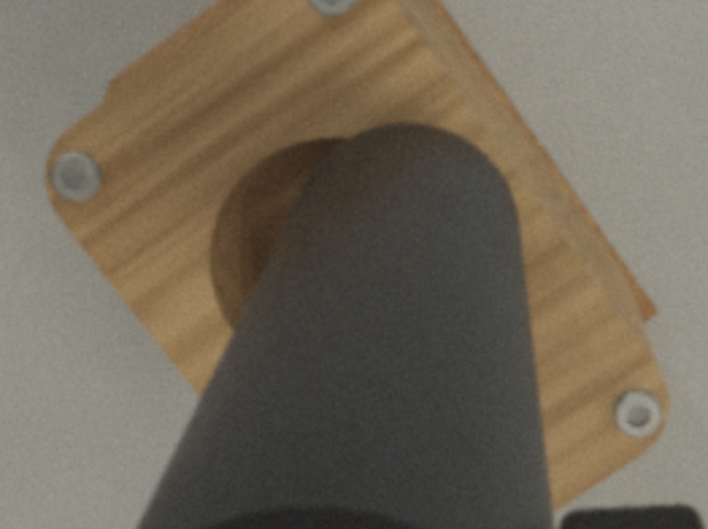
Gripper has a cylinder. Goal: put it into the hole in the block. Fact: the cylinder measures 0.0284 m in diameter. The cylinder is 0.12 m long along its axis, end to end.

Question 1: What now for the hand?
Shift the cylinder 9.3 mm to the left and 4.9 mm toward the bottom of the picture. Then push it straight in.
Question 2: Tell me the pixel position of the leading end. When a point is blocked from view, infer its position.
(407, 233)
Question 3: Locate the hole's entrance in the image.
(336, 263)
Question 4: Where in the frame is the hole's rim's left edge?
(209, 263)
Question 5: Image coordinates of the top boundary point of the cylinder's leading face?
(406, 122)
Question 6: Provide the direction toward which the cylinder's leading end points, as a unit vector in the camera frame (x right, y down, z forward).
[0.00, -0.24, 0.97]
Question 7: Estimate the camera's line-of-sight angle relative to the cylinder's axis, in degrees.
14
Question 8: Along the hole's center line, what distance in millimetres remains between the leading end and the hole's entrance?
Unclear when looking along the axis: roughly 0 to 22 mm. A side view would settle it.
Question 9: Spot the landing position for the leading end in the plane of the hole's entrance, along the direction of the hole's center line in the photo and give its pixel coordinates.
(408, 226)
